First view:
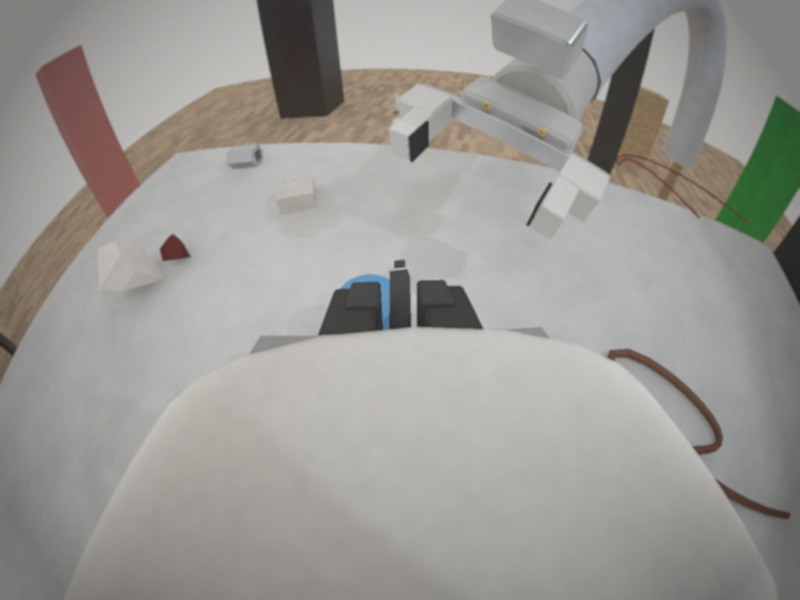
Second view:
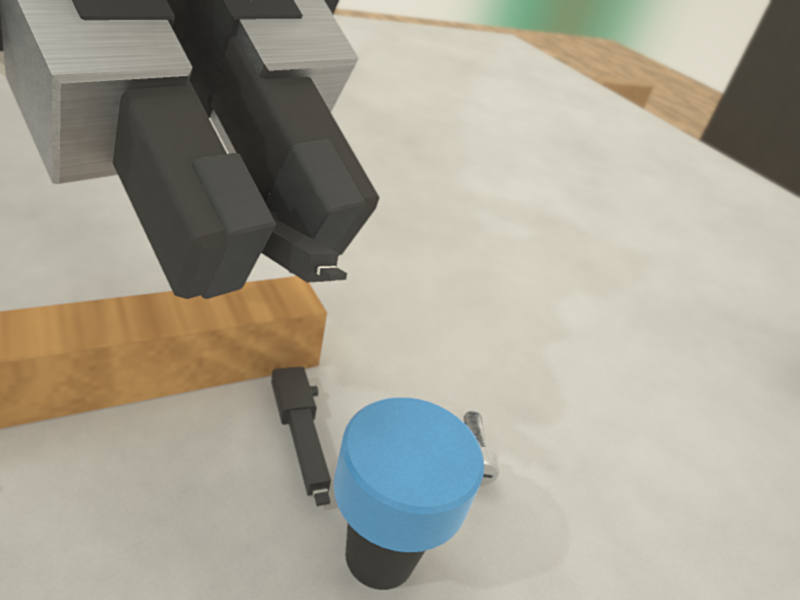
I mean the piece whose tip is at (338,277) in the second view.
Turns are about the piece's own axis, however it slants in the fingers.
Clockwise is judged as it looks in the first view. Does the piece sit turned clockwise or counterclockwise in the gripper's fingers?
counterclockwise
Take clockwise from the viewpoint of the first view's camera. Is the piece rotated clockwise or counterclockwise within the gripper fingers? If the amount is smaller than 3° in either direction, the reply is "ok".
counterclockwise
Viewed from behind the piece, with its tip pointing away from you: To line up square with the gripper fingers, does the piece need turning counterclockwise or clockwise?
clockwise
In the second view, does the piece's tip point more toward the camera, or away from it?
toward
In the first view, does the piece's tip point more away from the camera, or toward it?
away
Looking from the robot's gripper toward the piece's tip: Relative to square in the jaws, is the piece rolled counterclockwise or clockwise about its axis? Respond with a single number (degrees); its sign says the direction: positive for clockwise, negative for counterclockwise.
-12
